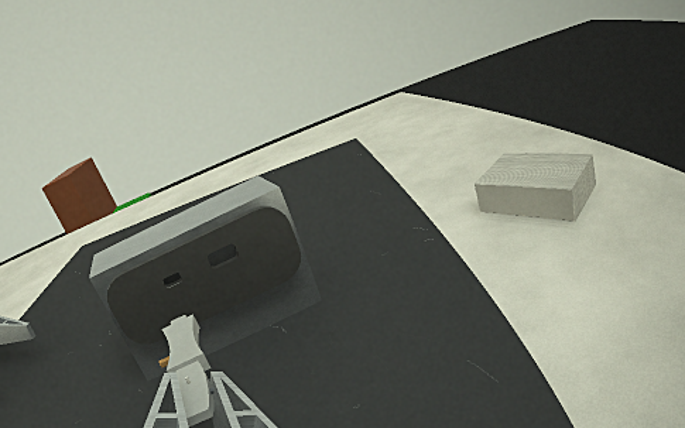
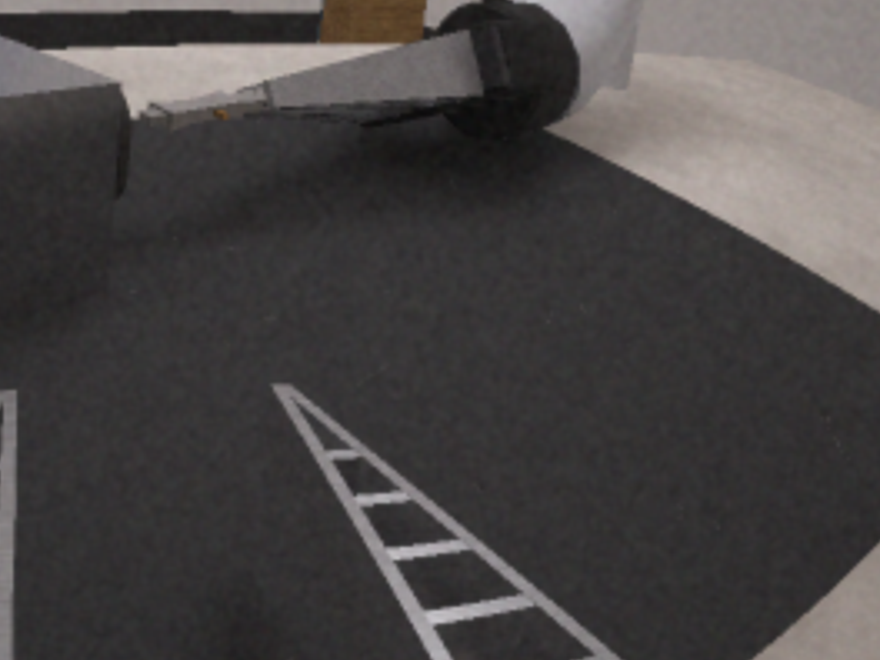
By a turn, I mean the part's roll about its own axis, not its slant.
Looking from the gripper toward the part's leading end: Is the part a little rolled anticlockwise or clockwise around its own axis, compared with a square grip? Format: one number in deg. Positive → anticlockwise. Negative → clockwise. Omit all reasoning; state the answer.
+28.4
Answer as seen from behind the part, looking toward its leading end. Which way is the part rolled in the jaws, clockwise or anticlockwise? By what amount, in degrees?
Anticlockwise, 28.4 degrees
